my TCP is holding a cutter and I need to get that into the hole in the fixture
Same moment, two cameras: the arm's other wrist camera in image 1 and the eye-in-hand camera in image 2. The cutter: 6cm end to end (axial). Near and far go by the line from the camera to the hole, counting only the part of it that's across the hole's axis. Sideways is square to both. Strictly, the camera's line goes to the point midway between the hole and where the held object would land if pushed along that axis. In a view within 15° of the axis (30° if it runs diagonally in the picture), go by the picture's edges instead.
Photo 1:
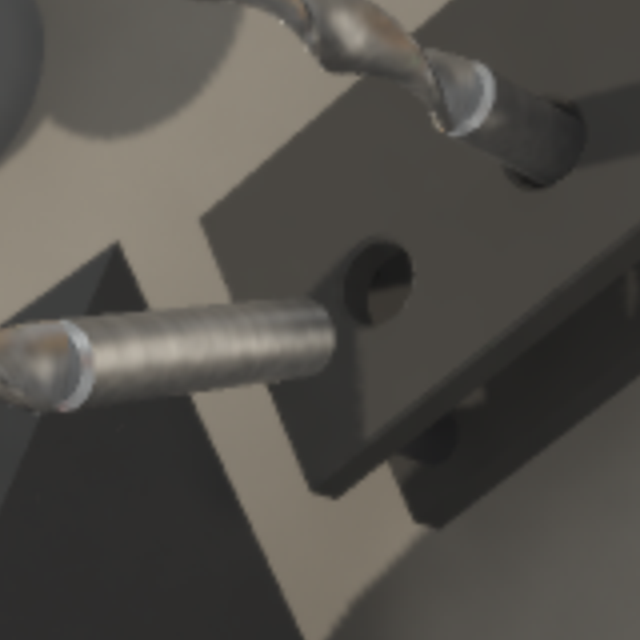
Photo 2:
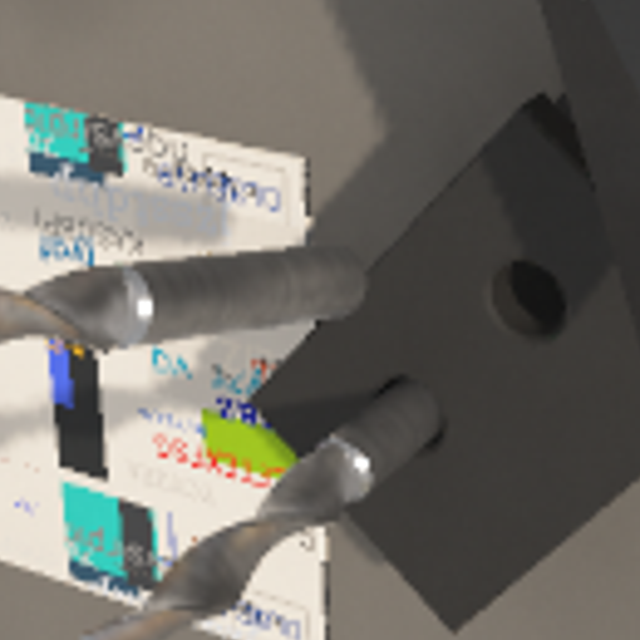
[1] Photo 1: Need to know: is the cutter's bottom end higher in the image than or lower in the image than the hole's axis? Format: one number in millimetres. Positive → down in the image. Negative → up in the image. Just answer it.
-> 6.1
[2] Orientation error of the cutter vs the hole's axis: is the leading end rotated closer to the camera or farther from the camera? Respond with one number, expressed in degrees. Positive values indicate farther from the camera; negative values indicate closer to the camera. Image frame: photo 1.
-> 7
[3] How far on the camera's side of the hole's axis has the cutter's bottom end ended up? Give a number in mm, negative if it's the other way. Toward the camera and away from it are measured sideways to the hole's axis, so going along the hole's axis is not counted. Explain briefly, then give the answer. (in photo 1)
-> Photo 1: leading end at (307, 336), hole at (374, 281)
Photo 2: leading end at (340, 279), hole at (525, 301)
Let g be the gap along the axis, d the offset away from photo 1's camera, and s the offset downward in photo 1
s ≈ 6.1 mm
In photo 1 it looks 3.1 mm out along the axis: 0.66 g + 0.75 d - 0.02 s = 3.1
In photo 2 it looks 10.8 mm out along the axis: 0.61 g - 0.51 d - 0.61 s = 10.8
Solving: g = 15.8 mm, d = -9.6 mm
Answer: 9.6
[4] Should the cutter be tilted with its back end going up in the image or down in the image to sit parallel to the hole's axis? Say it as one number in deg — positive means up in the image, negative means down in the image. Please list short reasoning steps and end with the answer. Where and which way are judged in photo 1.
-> Leading end at (307, 336)
30 mm back along its center line: (24, 369)
If it were straight, that would be at (25, 230)
The difference has a component of 128.6 px down in the image
At about 15.12 px/mm, that's 128.6 / 15.12 = 8.5 mm
Its back end leans asin(8.5 / 30) = 16° that way, so its leading end points up in the image
Answer: 16
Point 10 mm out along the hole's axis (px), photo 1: (300, 250)
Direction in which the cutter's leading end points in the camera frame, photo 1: [0.56, -0.02, 0.83]
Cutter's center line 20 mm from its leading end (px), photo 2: (180, 298)
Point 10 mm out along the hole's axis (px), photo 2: (469, 347)
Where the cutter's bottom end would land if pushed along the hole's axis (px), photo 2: (436, 213)
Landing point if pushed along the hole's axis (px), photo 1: (428, 381)
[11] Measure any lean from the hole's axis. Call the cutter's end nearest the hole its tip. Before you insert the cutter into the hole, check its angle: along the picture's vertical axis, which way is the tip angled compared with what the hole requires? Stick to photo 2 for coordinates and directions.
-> Down
